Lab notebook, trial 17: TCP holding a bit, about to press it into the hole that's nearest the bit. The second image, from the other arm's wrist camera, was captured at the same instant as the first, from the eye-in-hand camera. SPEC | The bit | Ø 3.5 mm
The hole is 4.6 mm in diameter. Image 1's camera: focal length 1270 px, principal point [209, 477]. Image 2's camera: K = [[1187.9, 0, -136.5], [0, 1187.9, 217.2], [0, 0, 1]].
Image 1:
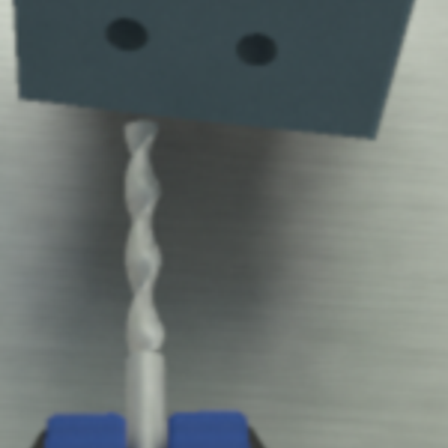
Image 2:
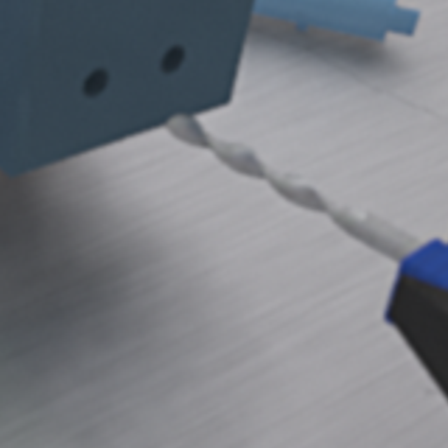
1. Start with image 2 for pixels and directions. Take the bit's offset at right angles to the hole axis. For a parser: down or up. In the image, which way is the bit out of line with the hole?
up
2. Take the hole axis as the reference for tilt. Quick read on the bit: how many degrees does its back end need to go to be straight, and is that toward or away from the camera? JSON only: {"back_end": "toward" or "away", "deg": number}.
{"back_end": "toward", "deg": 4}
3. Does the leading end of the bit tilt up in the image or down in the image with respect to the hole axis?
Down
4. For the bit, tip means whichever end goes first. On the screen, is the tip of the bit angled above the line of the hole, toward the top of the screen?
No
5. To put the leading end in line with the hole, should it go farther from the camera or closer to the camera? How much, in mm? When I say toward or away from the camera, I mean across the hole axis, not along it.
Closer, 2.3 mm
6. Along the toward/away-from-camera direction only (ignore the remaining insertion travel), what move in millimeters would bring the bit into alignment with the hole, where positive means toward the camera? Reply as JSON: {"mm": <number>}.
{"mm": 2.3}
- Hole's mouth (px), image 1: [126, 35]
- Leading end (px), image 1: [141, 126]
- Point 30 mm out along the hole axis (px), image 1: [96, 253]
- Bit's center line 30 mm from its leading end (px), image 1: [145, 368]
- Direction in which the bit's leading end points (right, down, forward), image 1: [-0.04, -0.87, 0.48]
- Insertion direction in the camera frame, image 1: [0.07, -0.87, 0.48]
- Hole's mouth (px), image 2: [96, 83]
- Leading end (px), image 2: [174, 121]
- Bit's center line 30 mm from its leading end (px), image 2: [371, 231]
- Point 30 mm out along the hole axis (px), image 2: [255, 191]
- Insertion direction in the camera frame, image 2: [-0.51, -0.51, 0.69]
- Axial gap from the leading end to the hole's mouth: 12.8 mm
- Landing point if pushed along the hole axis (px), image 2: [111, 79]
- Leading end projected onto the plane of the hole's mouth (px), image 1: [152, 39]
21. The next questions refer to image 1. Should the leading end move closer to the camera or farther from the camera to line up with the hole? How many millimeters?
Closer, 0.1 mm
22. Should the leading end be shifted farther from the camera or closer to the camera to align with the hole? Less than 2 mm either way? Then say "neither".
neither
